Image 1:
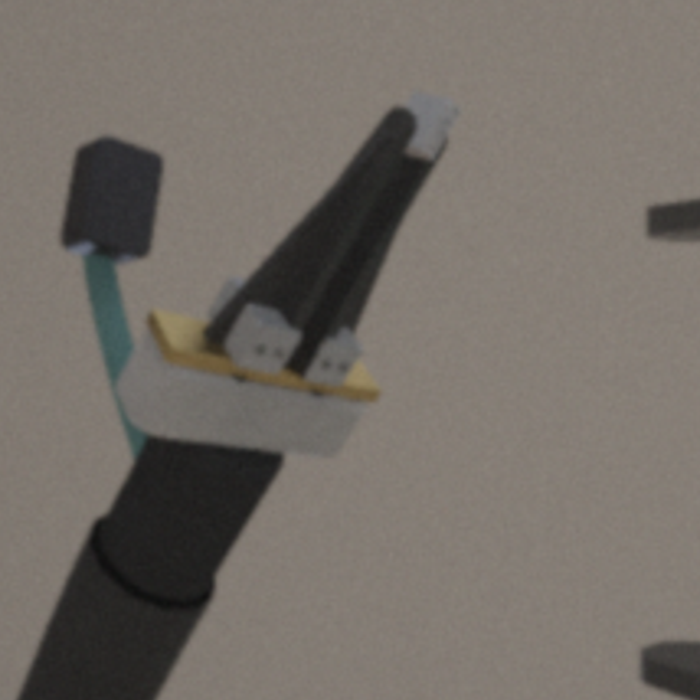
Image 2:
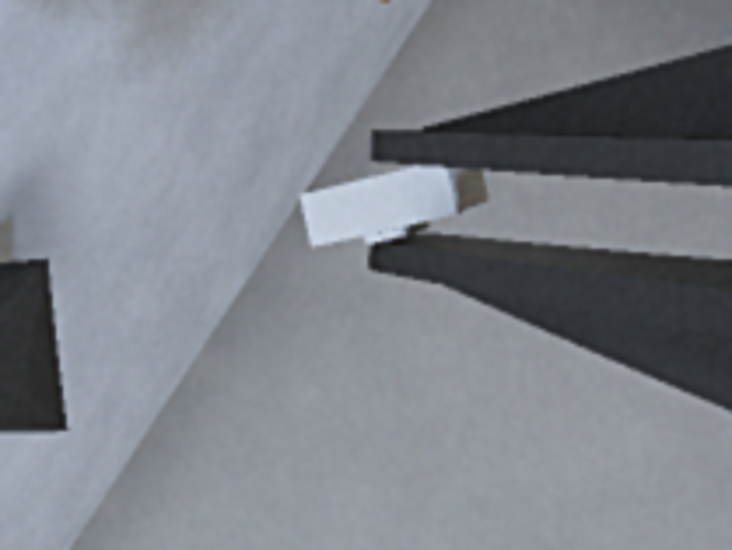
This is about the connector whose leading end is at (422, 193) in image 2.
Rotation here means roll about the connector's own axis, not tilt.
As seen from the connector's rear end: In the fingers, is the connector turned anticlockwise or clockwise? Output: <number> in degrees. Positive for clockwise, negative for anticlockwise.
-15.1

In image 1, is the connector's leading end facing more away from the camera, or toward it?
Toward
